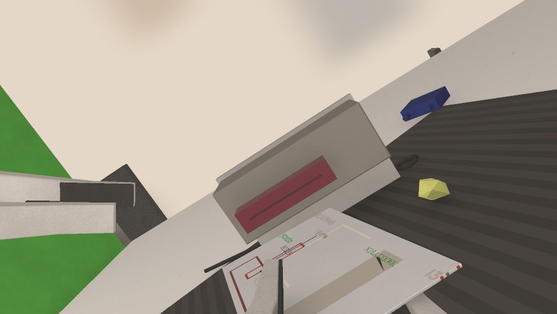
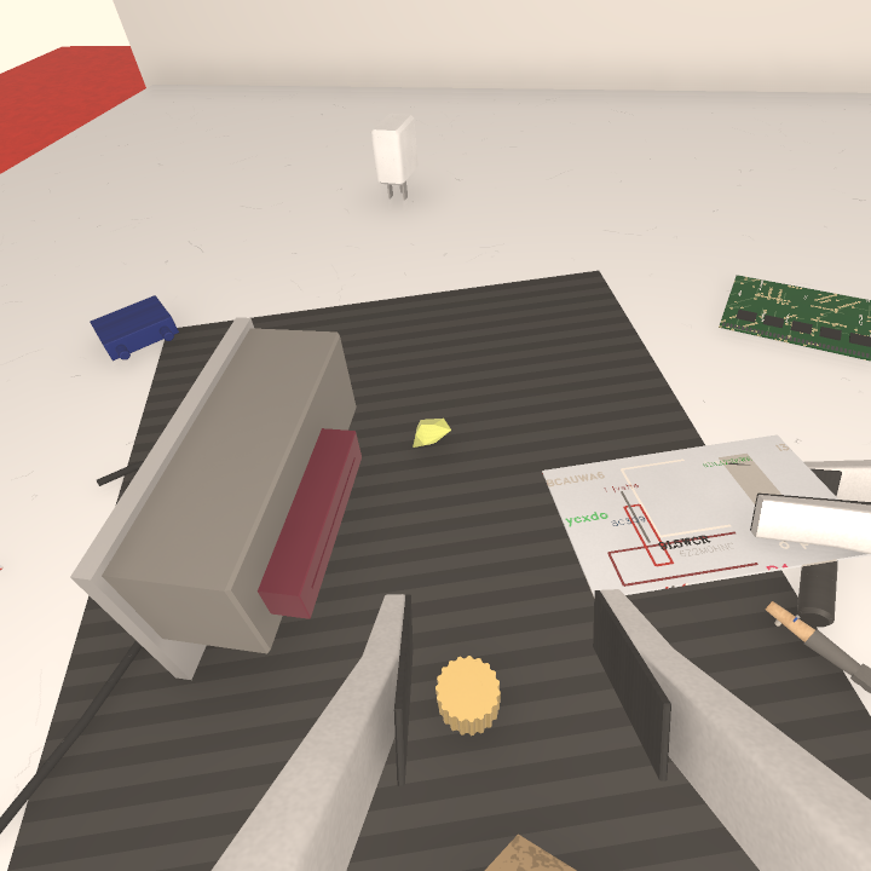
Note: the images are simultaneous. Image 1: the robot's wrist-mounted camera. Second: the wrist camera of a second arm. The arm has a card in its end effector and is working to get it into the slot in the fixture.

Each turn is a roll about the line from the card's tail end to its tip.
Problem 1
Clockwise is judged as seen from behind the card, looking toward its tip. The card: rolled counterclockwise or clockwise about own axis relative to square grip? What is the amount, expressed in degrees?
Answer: 24° counterclockwise

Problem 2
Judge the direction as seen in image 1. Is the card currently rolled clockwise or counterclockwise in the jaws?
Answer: counterclockwise
